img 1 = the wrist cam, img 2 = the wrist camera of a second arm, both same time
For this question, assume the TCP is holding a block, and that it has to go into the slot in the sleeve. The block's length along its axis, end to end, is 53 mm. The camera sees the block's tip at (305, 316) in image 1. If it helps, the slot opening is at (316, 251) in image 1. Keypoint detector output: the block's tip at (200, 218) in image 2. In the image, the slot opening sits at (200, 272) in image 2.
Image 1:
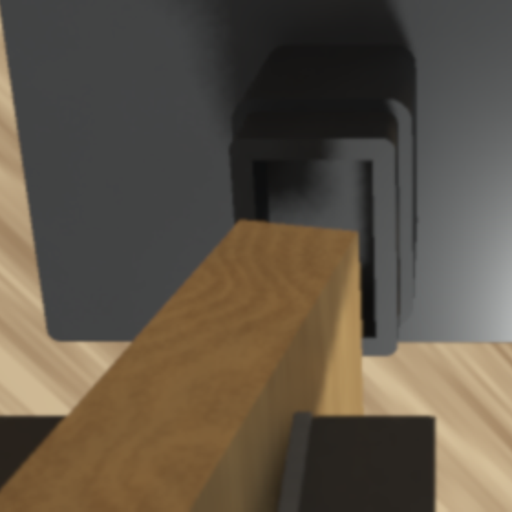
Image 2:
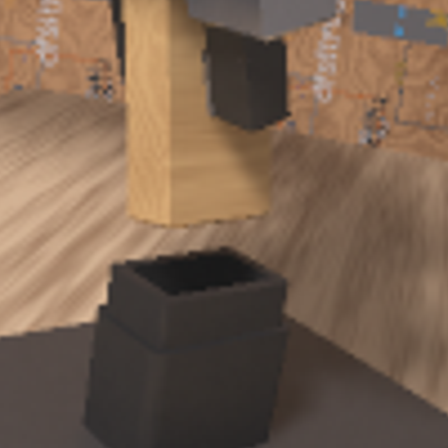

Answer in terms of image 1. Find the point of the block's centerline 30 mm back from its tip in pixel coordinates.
(203, 485)
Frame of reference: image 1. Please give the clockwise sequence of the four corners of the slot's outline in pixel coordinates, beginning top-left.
(251, 159), (372, 159), (376, 338), (263, 338)
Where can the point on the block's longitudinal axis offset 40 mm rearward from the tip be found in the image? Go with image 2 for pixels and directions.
(198, 30)
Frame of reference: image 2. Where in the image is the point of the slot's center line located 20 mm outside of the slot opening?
(212, 186)
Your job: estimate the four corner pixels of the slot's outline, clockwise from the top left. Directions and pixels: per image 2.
(127, 266), (227, 252), (273, 278), (170, 295)
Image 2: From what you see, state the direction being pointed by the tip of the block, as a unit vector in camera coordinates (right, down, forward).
[0.04, 0.98, 0.17]
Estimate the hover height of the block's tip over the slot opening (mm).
13 mm
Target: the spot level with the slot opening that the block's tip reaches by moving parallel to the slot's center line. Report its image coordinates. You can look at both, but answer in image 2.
(193, 274)
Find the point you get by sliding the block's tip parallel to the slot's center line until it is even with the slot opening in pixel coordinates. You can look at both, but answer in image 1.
(318, 266)
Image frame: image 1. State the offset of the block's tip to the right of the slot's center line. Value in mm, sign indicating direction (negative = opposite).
1
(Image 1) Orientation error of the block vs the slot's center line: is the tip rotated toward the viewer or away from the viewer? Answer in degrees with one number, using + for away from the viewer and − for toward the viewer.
-3.6
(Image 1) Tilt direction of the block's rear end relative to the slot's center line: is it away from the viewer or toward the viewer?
away
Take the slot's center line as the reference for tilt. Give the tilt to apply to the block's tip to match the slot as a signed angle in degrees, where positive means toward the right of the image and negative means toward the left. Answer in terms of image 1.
-10.9°
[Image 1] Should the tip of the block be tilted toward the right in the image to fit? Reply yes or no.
no
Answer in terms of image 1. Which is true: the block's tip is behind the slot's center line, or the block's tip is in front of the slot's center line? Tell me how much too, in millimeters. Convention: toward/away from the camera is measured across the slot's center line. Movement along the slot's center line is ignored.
behind, 2 mm
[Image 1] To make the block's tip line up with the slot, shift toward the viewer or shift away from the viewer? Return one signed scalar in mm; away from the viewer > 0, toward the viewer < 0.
-2
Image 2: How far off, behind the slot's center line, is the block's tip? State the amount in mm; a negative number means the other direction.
-2
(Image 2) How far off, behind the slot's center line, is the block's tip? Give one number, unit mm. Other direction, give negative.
-2
